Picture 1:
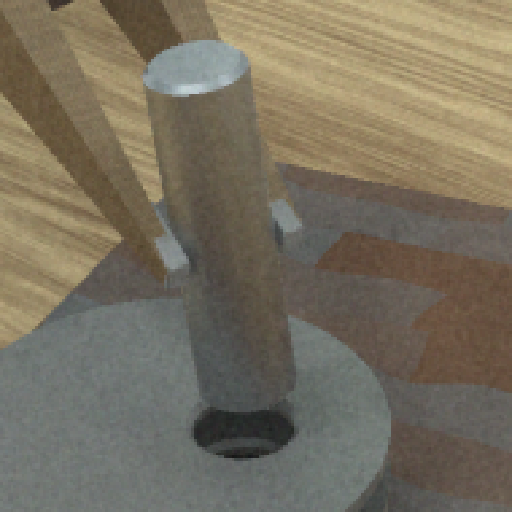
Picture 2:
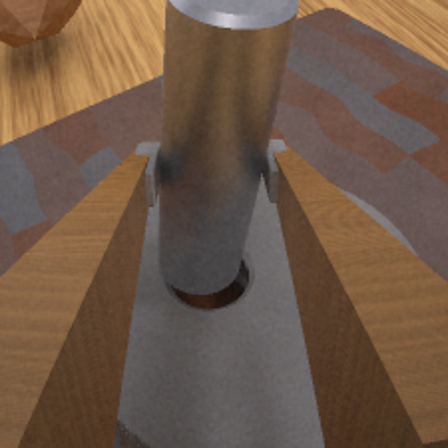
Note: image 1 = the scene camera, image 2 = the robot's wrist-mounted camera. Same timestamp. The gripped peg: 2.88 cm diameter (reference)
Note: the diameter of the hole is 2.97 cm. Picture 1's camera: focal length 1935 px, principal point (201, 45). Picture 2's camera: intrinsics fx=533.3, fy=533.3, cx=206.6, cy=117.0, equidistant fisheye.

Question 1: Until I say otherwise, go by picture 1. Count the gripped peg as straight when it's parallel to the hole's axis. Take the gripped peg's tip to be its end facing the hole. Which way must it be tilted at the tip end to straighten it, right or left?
left

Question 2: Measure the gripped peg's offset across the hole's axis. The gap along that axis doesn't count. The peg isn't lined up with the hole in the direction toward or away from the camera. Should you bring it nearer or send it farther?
Nearer

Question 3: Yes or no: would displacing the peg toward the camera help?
Yes

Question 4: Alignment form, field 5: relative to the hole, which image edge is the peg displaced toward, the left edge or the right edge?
Right edge
